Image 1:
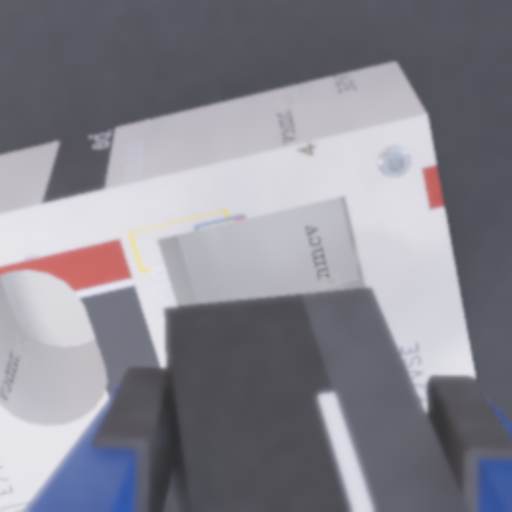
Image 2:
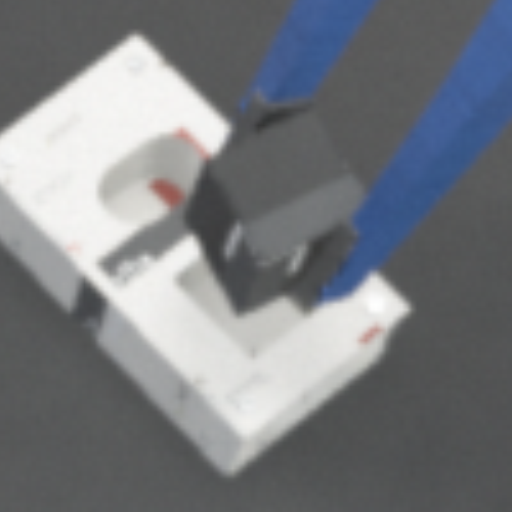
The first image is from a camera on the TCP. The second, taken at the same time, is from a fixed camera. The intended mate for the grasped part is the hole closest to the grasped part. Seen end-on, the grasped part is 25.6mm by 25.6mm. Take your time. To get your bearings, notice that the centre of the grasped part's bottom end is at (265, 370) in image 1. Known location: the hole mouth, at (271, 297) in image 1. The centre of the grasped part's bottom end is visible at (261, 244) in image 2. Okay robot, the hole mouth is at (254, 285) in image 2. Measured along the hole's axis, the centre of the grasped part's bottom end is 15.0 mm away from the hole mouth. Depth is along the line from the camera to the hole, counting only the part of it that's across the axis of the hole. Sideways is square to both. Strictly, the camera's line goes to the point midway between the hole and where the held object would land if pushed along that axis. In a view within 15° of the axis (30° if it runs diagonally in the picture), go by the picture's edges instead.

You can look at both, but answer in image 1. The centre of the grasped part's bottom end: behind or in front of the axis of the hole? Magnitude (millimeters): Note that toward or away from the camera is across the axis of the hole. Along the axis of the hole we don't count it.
Behind, 0.4 mm

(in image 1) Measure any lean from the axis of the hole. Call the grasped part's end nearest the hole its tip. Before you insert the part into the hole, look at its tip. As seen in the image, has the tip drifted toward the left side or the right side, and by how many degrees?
The left side, 5.7 degrees

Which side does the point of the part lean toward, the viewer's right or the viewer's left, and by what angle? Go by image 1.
The viewer's left, 5.7°

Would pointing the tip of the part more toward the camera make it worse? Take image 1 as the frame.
Yes

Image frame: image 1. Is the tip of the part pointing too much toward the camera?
Yes

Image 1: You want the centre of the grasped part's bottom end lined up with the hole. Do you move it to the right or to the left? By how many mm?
Right, 2.1 mm

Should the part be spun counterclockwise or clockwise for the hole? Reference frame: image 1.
Counterclockwise

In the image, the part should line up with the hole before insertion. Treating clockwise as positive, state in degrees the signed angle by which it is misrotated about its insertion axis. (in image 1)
+13.4°

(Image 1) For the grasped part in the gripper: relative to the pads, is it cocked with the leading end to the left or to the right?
Left
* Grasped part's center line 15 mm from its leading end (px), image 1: (289, 467)
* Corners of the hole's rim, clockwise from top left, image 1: (156, 239), (345, 195), (380, 352), (203, 392)
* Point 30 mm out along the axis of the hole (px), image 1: (293, 452)
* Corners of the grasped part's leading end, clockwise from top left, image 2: (187, 222), (284, 174), (336, 267), (238, 315)
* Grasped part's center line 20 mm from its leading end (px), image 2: (277, 209)
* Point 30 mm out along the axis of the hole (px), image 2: (283, 215)
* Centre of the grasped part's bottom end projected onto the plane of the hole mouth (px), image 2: (247, 278)
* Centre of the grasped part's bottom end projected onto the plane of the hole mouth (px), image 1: (257, 301)

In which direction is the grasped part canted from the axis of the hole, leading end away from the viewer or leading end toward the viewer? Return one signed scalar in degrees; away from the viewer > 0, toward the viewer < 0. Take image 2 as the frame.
9.2

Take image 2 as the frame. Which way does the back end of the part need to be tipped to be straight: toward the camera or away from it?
The back end needs to be tipped away from the camera.
